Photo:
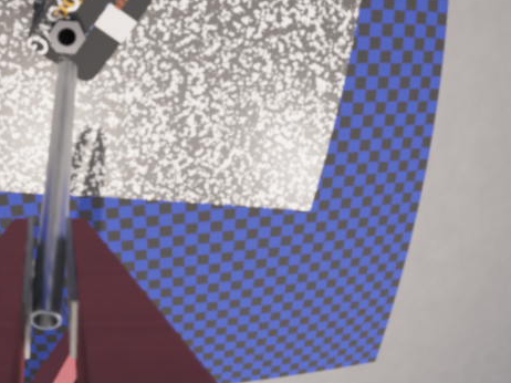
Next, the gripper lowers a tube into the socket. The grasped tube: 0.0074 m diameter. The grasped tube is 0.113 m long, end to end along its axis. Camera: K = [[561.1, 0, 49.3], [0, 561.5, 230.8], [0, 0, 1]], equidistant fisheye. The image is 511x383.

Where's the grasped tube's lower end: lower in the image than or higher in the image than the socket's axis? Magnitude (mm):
lower, 3.9 mm

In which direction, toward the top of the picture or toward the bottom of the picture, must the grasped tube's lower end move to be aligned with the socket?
up

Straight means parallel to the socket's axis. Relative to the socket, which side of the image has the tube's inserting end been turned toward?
Right

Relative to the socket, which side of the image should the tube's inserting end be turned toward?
Left

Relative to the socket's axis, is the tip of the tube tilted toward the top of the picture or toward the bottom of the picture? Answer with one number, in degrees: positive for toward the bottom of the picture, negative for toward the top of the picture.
-13.7

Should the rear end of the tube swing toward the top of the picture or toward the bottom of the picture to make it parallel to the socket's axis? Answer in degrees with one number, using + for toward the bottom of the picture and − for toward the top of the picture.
-13.7

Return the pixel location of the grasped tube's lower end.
(67, 68)

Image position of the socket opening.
(66, 37)

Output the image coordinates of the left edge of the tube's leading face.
(57, 68)

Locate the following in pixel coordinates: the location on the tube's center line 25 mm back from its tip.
(64, 104)

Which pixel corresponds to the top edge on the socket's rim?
(66, 28)

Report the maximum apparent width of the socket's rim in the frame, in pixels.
18 px

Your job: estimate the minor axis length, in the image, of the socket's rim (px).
17 px

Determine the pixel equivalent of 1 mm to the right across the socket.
2.3

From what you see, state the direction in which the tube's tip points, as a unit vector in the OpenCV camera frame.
[0.07, -0.71, 0.70]

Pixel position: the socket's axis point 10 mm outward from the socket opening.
(67, 41)

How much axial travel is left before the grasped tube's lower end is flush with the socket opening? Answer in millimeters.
Unclear when looking along the axis: about 23 to 49 mm. A look from the side would help.

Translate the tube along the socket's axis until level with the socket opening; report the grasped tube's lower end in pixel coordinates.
(66, 45)
